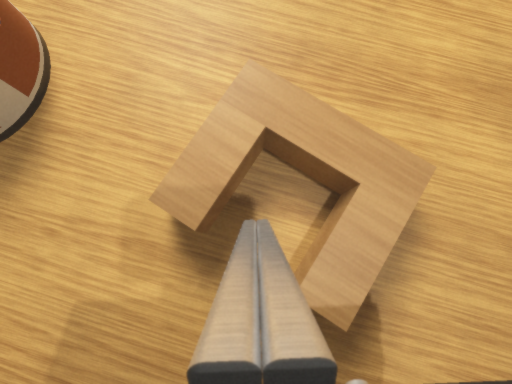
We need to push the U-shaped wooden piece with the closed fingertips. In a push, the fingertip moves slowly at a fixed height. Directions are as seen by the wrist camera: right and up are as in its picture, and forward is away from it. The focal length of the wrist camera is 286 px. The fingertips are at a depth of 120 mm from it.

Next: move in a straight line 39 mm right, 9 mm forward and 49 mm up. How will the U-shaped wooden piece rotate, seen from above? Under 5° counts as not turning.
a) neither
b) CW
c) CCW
a
